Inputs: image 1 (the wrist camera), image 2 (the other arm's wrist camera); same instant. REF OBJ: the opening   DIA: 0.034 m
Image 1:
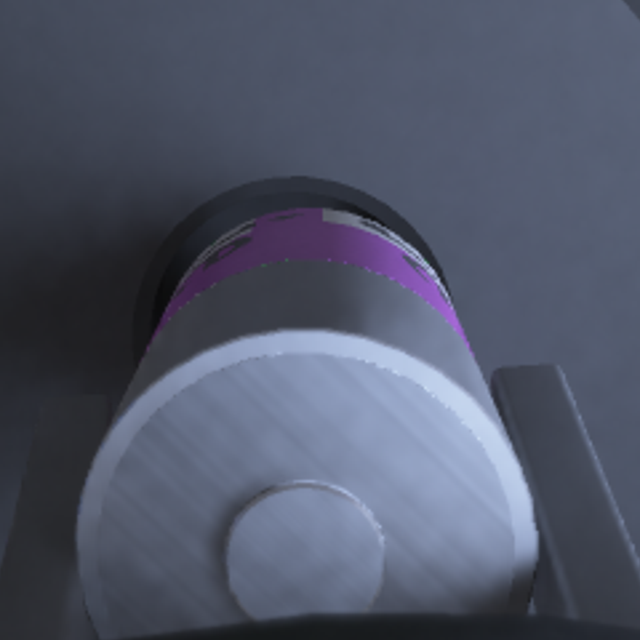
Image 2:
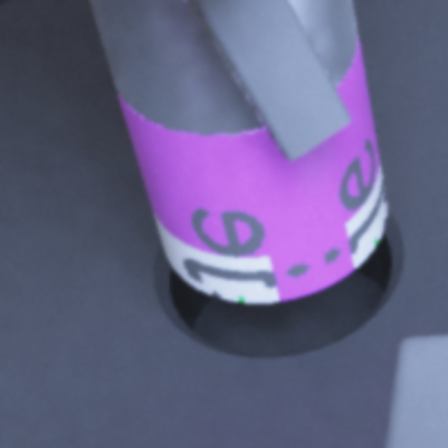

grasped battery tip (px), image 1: (310, 356)
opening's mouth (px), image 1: (293, 338)
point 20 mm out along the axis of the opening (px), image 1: (296, 376)
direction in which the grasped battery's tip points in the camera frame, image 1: [0.04, -0.21, 0.98]
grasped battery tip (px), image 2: (275, 219)
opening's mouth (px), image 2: (279, 260)
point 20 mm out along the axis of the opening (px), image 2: (261, 167)
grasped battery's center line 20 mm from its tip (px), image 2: (251, 119)
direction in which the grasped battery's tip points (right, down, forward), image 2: [0.05, 0.68, 0.73]
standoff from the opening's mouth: 10.5 mm
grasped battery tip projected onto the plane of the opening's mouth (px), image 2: (284, 267)
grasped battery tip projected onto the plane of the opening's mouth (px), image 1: (308, 337)
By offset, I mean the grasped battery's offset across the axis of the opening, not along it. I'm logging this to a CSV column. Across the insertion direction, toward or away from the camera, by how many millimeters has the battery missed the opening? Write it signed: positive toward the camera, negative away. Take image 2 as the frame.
1.6
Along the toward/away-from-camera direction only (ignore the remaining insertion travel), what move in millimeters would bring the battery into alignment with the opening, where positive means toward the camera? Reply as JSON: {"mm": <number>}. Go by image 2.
{"mm": -1.6}
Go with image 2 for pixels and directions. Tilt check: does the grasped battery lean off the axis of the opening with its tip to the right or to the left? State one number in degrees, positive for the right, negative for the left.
+2
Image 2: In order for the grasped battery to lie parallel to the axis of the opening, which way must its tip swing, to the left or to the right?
left
